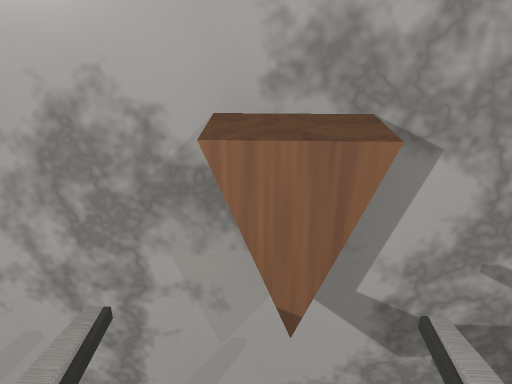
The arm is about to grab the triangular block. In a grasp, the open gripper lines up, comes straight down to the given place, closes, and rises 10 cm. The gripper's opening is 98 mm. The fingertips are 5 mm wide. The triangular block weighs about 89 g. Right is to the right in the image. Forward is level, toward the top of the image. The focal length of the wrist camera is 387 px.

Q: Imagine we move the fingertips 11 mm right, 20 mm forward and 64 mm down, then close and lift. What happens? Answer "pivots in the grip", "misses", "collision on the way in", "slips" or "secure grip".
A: secure grip

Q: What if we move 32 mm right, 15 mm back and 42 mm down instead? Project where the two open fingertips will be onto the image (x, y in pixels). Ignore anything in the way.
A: (227, 274) and (455, 280)

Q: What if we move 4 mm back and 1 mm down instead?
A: (114, 319) and (416, 328)

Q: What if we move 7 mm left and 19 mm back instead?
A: (99, 354) and (386, 363)

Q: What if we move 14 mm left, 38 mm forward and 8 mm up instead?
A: (28, 219) and (401, 228)
